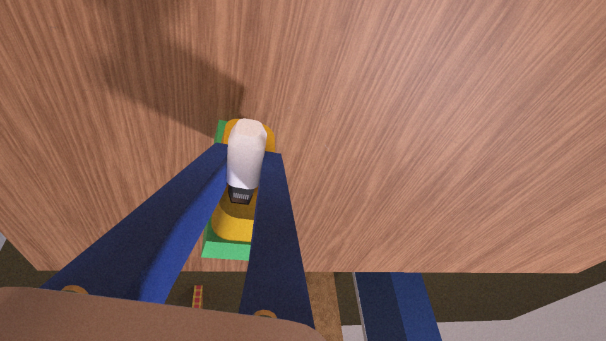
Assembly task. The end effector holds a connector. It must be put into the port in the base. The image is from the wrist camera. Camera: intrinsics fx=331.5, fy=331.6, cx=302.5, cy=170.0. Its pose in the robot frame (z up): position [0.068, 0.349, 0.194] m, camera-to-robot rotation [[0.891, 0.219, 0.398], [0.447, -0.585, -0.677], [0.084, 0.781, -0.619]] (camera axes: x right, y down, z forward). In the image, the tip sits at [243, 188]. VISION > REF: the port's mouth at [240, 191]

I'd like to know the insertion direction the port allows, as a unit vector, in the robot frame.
[0.10, -0.99, 0.00]
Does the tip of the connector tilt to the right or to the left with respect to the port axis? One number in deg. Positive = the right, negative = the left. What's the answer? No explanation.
11
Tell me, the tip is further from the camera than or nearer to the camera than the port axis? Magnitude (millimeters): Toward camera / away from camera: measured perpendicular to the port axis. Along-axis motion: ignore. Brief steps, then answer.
Tip at [243, 188], port at [240, 191]
Gap along the axis ≈ 6.3 mm
Pushed straight in, it lands at [240, 195]
Its miss has a component of 3.5 px nearer to the camera
Scale that way ≈ 1.43 px/mm
Offset = 3.5 / 1.43 = 2.4 mm
Answer: 2.4 mm nearer
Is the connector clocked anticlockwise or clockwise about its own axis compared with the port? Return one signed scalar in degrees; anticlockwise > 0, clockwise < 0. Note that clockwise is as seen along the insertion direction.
-10
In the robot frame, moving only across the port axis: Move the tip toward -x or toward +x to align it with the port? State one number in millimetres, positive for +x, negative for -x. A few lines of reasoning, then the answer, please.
Move to the right ≈ -0.9 mm, along [0.96, 0.10, 0.27]
Move further from the camera ≈ 2.4 mm, along [0.27, 0.03, -0.96]
x: -0.9 × 0.96 + 2.4 × 0.27 = -0.2 mm
Answer: -0.2
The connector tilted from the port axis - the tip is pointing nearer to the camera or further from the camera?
Nearer
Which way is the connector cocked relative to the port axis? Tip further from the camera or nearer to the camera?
Nearer
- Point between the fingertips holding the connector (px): [246, 167]
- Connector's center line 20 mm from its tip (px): [245, 162]
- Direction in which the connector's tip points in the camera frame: [-0.19, 0.71, 0.68]
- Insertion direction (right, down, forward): [-0.35, 0.60, 0.71]
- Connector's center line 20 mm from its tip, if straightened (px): [251, 166]
